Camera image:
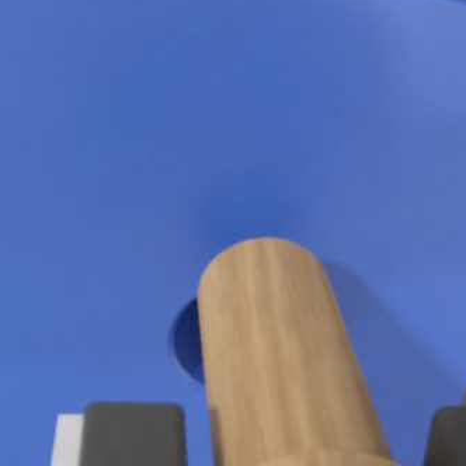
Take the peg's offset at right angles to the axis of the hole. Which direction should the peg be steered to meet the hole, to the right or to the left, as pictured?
It should be steered to the left.
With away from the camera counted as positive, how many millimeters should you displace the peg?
15 mm
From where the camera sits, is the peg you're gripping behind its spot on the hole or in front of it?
In front
